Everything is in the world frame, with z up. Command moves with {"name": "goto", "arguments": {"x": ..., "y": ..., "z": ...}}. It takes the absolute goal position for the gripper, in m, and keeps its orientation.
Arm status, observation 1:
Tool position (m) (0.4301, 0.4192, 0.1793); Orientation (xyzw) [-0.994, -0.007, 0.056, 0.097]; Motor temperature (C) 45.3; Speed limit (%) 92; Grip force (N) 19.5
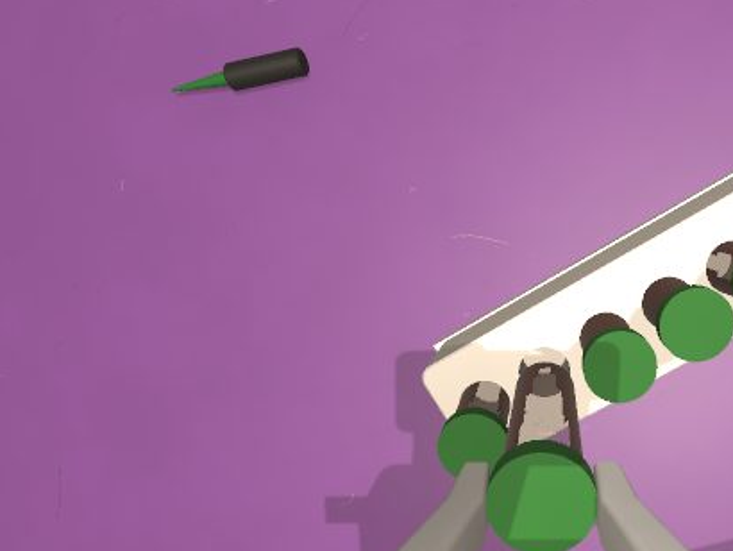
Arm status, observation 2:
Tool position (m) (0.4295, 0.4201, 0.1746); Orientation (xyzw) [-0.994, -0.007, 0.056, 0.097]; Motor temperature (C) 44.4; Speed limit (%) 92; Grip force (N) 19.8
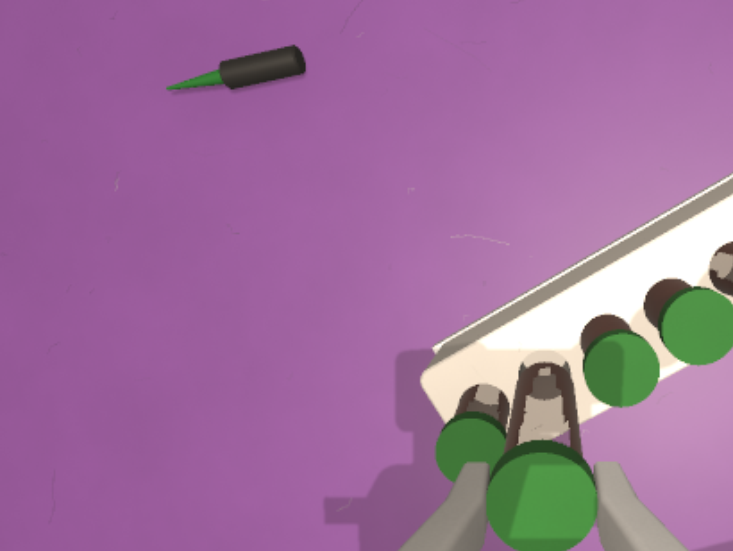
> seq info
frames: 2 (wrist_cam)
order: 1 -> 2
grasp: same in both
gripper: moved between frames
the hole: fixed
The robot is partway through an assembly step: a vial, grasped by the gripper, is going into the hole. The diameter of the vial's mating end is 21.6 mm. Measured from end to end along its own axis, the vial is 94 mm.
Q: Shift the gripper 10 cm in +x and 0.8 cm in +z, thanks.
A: {"name": "goto", "arguments": {"x": 0.5295, "y": 0.4201, "z": 0.1826}}
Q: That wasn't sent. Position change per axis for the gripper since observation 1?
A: (-0.0006, 0.0009, -0.0047)
